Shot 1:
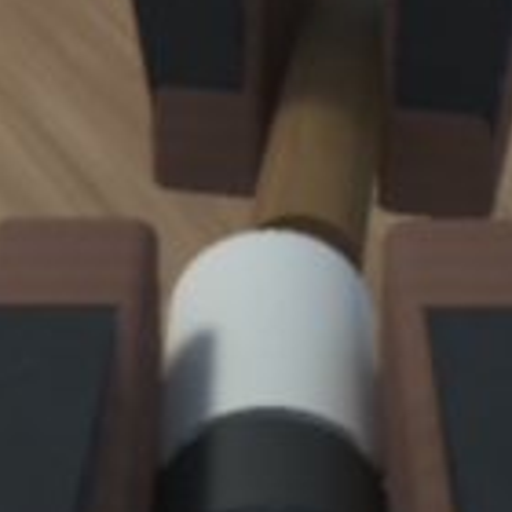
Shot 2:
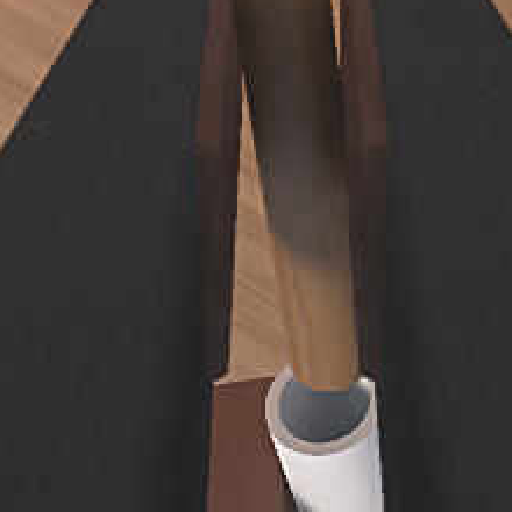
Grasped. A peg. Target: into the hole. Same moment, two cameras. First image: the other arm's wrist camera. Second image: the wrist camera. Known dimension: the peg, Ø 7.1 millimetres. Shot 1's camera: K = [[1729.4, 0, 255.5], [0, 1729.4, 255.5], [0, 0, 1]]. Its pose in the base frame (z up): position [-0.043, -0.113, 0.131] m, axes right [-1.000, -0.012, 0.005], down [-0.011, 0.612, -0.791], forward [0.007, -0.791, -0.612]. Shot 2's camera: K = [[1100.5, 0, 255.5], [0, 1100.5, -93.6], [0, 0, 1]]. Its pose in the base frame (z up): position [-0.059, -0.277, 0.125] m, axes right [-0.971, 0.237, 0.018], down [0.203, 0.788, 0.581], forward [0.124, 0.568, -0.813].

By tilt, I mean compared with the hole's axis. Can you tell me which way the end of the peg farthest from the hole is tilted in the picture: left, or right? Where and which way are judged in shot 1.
Right

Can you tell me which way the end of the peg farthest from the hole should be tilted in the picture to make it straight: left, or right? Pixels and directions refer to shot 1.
Left

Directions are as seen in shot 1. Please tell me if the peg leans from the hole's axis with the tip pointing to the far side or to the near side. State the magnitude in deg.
0 degrees

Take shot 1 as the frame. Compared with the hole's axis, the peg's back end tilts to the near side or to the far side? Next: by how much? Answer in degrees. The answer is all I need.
0 degrees

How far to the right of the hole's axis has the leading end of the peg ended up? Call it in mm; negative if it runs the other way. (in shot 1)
2

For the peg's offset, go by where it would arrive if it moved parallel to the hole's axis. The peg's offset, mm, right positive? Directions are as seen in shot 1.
2 mm
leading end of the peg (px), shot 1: (299, 268)
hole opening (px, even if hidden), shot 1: (270, 318)
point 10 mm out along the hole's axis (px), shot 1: (270, 229)
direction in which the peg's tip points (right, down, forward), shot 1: [-0.13, 0.50, -0.86]
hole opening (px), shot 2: (324, 399)
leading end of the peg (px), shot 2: (329, 356)
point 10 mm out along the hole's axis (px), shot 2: (299, 322)
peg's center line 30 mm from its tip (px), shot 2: (292, 78)
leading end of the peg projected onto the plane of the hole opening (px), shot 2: (342, 397)
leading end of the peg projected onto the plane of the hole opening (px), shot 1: (301, 318)
